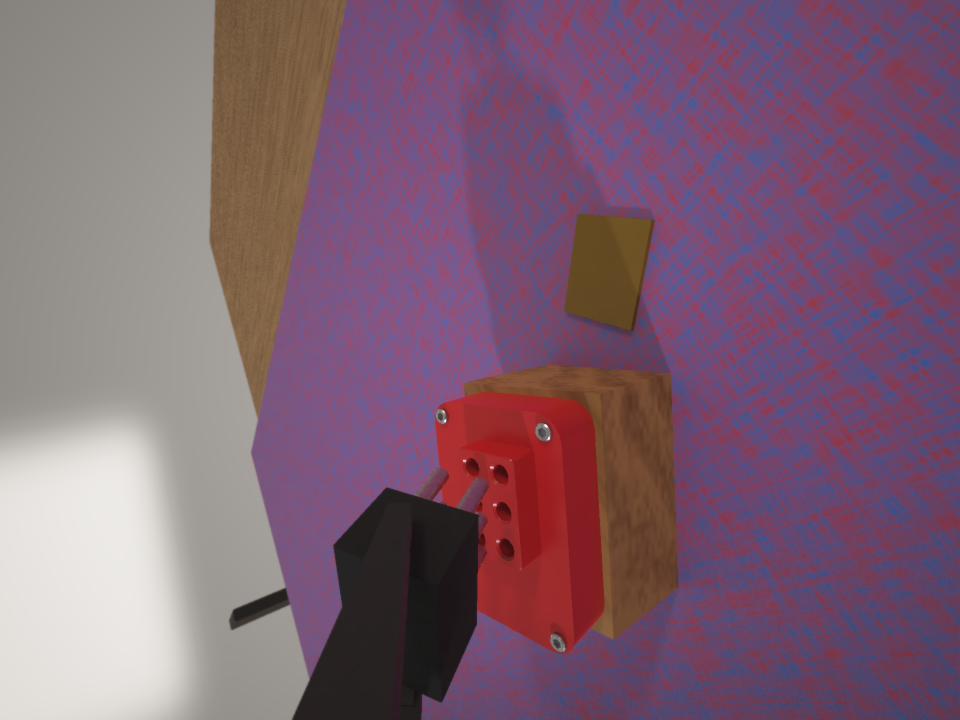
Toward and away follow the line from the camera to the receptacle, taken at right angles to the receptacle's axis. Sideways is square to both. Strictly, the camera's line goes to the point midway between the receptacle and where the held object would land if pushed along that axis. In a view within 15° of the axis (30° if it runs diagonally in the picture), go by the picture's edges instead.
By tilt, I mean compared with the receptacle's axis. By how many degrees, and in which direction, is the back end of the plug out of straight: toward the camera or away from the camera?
9°, toward the camera

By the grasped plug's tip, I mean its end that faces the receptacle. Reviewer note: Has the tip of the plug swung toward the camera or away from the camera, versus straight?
The tip has swung 9° away from the camera.

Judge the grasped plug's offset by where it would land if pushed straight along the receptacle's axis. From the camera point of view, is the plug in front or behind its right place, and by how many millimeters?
In front, 4.7 mm

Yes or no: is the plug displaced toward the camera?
Yes

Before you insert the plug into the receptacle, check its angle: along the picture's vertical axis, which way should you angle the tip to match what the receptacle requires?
Down

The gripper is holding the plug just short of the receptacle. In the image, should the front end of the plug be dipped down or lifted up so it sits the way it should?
down

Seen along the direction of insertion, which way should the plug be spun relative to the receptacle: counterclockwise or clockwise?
It should be spun counterclockwise.

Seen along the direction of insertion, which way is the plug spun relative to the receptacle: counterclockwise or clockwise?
It's spun clockwise.

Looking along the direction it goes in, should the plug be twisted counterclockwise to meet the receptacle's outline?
Yes.

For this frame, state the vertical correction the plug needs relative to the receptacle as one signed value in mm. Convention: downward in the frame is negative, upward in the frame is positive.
-2.3 mm

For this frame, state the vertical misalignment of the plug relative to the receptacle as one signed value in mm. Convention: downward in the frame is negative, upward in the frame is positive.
+2.3 mm

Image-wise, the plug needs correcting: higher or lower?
Lower
